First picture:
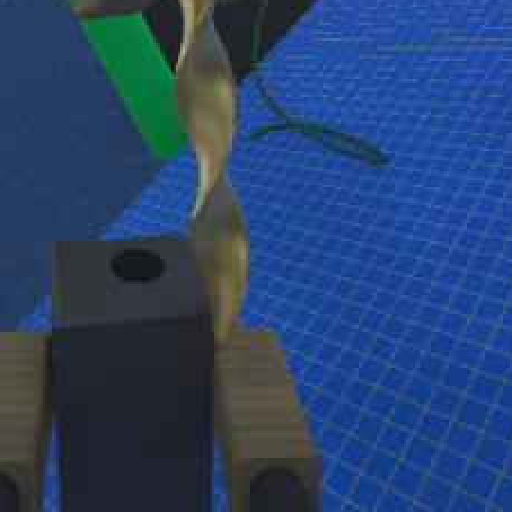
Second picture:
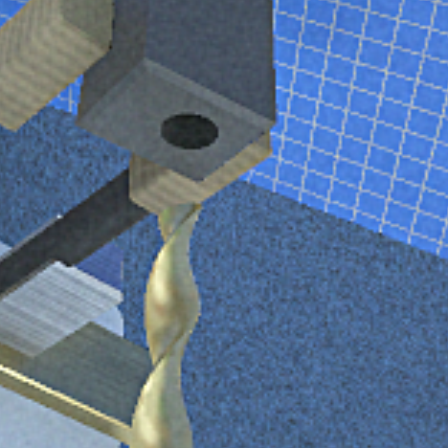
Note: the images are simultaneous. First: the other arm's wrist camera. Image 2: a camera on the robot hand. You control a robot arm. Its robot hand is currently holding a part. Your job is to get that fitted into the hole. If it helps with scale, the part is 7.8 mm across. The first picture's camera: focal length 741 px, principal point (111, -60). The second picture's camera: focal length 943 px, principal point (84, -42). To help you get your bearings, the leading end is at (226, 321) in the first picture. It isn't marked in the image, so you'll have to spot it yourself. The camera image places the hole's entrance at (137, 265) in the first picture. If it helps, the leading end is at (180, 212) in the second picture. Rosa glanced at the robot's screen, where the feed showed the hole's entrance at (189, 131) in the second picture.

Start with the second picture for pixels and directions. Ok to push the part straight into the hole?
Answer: Not yet. Tilt the part's back end 6.6° away from the viewer, pivoting on its leading end. Shift the part 0.8 mm to the right and 17.9 mm toward the viewer. Then slide it straight in.
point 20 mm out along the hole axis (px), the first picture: (136, 140)
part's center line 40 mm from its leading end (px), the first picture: (198, 21)
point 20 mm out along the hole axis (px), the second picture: (183, 260)
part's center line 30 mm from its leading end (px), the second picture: (164, 400)
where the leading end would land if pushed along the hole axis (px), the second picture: (180, 203)
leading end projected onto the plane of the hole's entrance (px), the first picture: (226, 332)
